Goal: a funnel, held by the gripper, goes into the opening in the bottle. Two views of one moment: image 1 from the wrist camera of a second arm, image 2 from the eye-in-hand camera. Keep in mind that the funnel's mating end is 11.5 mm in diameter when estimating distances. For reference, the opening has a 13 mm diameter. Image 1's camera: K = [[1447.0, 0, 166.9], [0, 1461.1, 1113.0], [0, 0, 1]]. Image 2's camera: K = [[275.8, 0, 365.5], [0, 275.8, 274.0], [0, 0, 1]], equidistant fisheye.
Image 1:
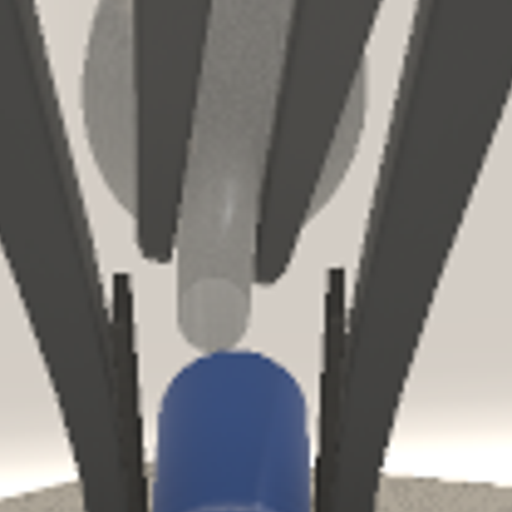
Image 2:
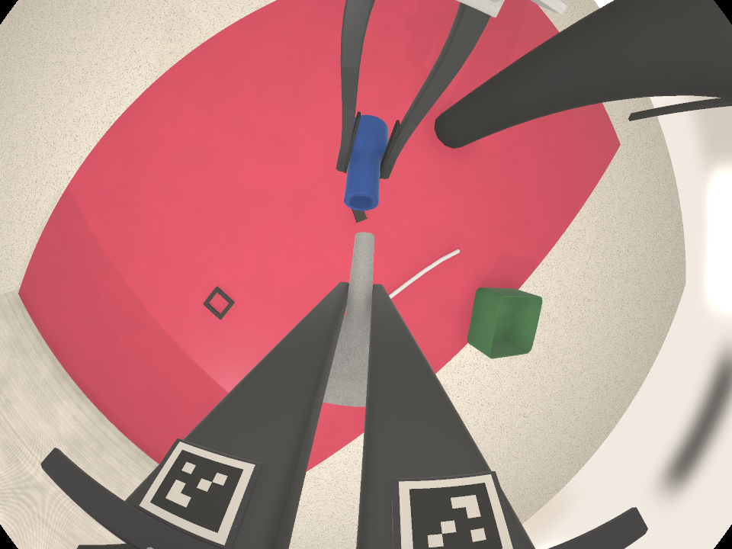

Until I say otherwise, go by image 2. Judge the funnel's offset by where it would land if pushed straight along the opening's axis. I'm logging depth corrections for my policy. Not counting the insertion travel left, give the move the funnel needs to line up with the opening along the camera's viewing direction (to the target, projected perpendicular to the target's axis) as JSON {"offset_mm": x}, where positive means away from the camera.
{"offset_mm": 1}
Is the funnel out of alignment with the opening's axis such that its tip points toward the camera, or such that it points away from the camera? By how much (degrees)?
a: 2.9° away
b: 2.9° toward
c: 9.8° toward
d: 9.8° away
b
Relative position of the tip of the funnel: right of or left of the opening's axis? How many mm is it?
Right, 3 mm
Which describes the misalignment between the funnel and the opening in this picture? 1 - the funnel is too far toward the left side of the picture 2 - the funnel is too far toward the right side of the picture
2
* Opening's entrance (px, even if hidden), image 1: [233, 421]
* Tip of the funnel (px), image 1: [213, 315]
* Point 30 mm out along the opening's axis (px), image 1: [235, 285]
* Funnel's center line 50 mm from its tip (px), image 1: [221, 144]
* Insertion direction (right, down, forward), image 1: [-0.04, 0.84, -0.54]
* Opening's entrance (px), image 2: [361, 202]
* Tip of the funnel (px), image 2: [364, 235]
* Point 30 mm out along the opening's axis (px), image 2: [357, 257]
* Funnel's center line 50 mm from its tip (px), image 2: [356, 341]
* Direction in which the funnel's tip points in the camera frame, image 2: [0.08, -0.97, 0.23]
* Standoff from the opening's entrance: 19 mm
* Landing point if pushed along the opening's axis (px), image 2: [367, 201]
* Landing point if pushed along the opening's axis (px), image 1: [210, 406]
